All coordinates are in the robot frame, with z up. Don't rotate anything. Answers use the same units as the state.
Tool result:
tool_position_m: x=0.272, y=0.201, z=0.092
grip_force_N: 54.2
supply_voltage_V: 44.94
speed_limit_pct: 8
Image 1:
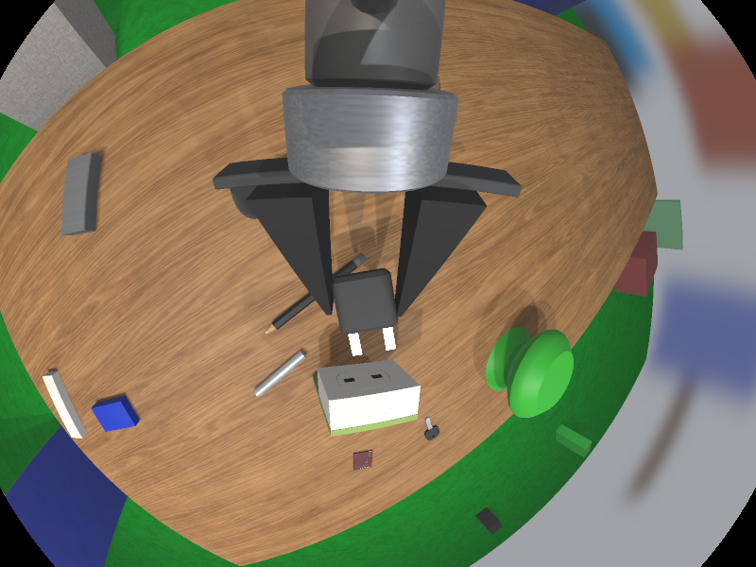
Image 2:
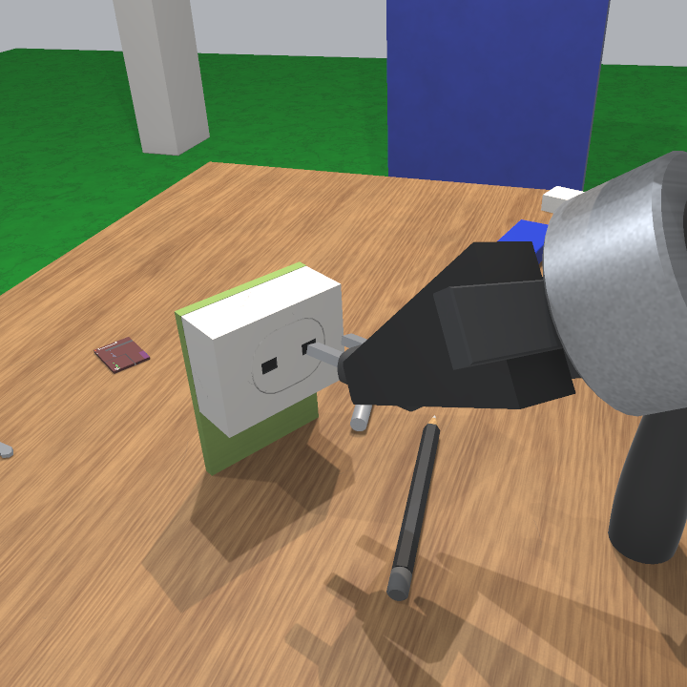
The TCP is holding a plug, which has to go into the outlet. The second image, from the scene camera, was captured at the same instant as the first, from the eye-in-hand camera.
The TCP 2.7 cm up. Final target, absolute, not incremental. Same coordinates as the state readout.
x=0.272, y=0.201, z=0.119
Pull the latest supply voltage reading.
44.94 V
